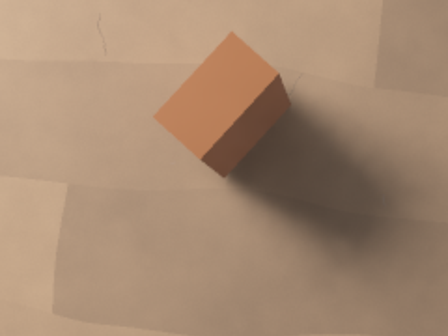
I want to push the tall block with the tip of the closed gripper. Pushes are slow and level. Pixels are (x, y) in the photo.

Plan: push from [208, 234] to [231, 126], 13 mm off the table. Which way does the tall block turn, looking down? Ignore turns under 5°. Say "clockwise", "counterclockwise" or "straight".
straight
